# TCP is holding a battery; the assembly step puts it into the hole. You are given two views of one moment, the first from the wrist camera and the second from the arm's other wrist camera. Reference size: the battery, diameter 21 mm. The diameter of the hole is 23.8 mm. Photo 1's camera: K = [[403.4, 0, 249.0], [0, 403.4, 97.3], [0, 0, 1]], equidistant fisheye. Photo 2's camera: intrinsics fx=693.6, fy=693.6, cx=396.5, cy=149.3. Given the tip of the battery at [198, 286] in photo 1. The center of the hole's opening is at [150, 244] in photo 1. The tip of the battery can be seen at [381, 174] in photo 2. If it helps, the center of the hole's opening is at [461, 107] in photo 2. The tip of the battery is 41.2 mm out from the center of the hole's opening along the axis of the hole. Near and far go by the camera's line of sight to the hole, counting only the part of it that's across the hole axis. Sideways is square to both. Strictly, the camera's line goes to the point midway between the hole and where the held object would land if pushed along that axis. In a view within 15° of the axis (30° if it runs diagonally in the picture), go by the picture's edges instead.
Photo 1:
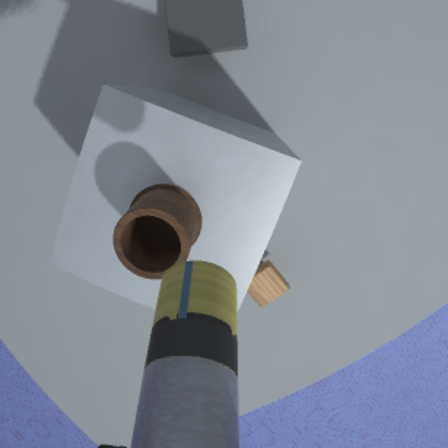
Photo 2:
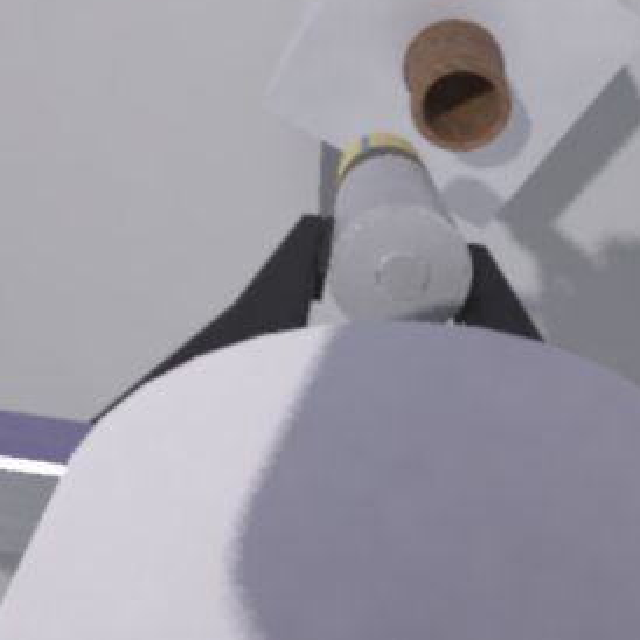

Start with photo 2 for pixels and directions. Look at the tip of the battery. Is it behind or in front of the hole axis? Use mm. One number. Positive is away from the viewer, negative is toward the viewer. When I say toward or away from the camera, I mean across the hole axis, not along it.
-3.1
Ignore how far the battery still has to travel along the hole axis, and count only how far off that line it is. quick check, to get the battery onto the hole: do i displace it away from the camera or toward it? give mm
away from the camera, 3.1 mm
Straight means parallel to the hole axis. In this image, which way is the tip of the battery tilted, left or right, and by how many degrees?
Left, 5.0 degrees
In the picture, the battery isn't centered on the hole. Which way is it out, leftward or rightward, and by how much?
Leftward, 22.8 mm
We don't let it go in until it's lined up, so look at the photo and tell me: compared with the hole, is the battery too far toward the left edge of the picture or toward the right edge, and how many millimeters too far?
Toward the left edge, 22.8 mm
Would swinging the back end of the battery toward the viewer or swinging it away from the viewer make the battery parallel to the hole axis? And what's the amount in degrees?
17.8 degrees away
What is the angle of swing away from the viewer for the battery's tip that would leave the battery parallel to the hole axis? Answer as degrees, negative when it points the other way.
-17.8
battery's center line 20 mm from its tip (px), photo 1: [193, 342]
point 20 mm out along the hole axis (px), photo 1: [138, 265]
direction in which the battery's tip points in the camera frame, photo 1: [-0.03, -0.32, 0.95]
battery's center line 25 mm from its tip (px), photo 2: [386, 199]
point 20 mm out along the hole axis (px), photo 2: [467, 138]
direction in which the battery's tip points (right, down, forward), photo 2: [-0.06, -0.17, 0.98]
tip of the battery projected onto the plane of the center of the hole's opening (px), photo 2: [383, 105]
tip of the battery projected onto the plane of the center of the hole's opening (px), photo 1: [209, 237]
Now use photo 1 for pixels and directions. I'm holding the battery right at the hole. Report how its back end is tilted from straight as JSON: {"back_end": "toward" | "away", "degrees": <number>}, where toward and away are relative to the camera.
{"back_end": "away", "degrees": 16.9}
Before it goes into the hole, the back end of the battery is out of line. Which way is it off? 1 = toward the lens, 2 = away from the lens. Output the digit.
2
